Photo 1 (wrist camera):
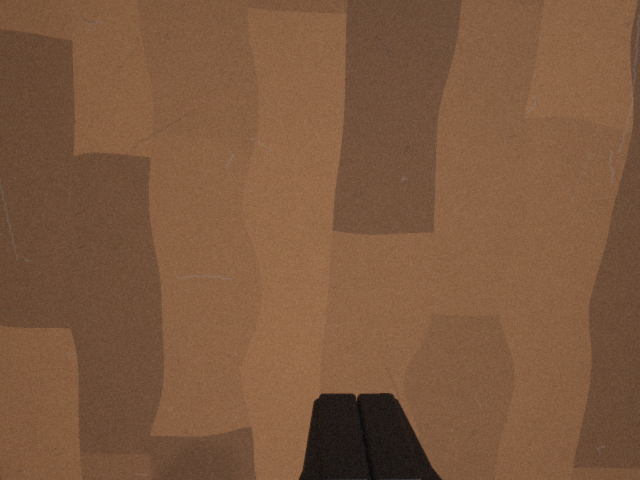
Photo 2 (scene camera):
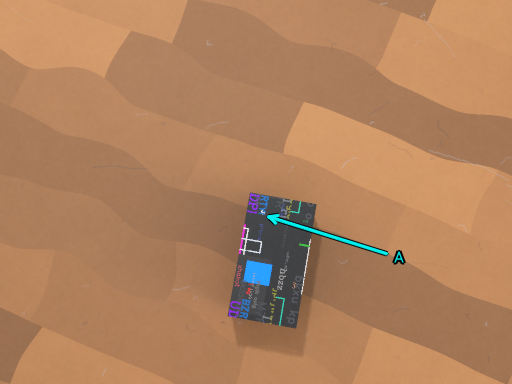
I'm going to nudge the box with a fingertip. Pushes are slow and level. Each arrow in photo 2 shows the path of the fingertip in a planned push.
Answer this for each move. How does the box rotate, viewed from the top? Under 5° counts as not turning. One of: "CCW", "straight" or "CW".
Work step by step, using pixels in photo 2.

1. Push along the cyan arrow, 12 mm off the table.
Center of mass: [271, 258]
Path: [386, 253] to [269, 216]
Looking along the push, its line passes 23 mm right of the center of mass.
Pushing on the right turns it counterclockwise.
Answer: CCW
